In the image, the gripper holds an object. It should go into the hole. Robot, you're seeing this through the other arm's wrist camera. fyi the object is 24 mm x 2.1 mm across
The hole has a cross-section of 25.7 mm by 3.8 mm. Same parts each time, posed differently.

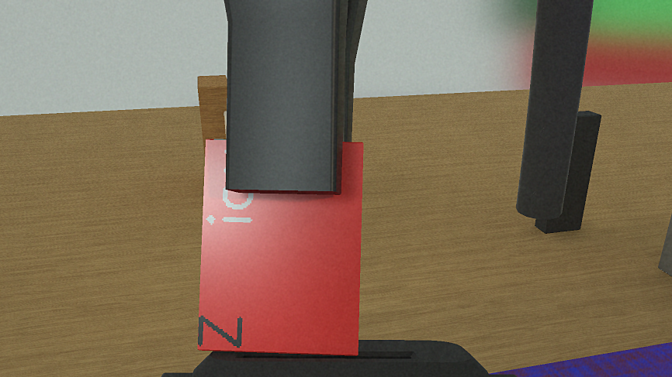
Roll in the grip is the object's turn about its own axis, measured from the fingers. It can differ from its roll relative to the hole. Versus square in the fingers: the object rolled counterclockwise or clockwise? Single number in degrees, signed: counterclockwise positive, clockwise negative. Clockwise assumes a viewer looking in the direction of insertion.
6
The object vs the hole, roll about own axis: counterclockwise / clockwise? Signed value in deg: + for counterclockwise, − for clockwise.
-3
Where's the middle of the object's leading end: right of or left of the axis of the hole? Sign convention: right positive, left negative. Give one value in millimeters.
-7.4
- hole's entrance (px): (327, 354)

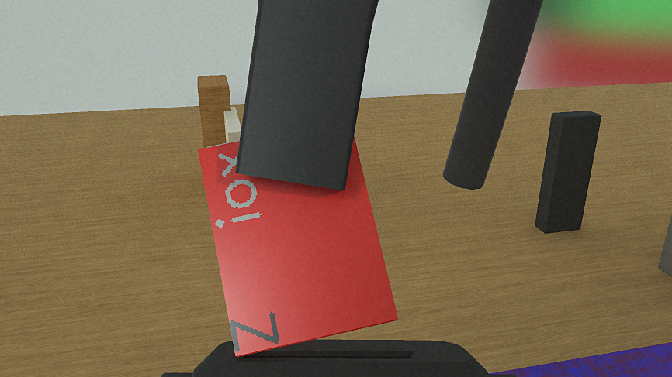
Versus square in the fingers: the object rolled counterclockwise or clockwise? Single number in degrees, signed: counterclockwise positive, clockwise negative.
3
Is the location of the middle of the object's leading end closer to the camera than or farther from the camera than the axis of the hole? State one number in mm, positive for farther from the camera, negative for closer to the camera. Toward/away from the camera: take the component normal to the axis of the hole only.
-2.8
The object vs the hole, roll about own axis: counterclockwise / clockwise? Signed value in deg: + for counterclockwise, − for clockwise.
0
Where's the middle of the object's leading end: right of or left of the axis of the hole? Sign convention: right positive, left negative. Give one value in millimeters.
-1.4
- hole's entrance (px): (327, 354)

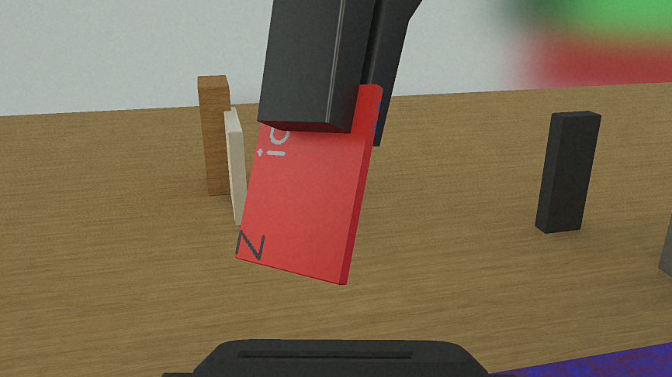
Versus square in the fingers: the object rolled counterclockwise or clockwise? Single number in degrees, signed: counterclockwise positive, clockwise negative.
0
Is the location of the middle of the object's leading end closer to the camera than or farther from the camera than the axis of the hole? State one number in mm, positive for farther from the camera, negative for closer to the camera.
9.6
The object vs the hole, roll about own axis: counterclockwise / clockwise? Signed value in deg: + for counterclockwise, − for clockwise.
-38
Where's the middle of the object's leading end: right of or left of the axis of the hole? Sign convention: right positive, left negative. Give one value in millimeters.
-6.7
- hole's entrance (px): (327, 354)

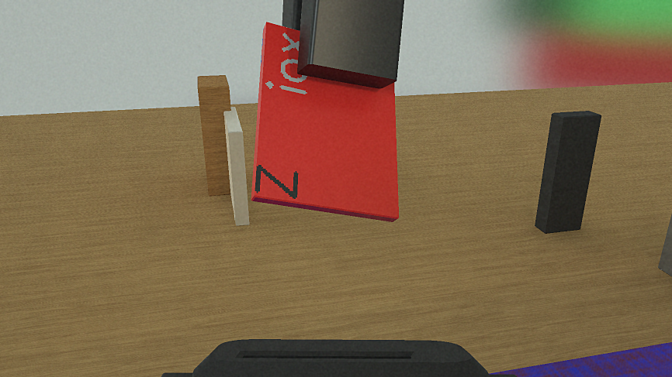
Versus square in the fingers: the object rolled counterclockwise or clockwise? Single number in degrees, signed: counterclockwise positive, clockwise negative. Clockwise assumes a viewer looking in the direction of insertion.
-1
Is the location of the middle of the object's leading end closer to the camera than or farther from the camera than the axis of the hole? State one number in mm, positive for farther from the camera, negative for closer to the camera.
2.1
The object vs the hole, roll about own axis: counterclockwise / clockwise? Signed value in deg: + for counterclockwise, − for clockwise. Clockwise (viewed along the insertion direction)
21
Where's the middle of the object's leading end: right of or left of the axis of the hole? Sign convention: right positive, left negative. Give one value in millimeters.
-0.2
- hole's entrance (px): (327, 354)

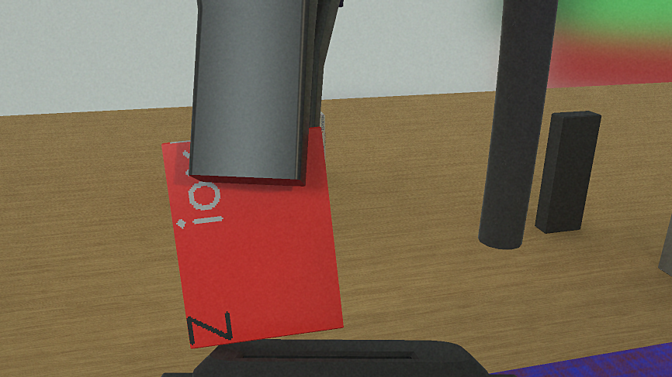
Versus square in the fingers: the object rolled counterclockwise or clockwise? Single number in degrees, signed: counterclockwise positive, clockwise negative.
9
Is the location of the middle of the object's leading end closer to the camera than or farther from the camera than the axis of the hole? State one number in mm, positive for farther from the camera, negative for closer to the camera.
4.9
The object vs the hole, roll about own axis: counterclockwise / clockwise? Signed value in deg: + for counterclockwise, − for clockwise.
4
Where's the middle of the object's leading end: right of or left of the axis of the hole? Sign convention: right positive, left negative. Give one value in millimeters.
-9.1
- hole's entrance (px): (327, 354)
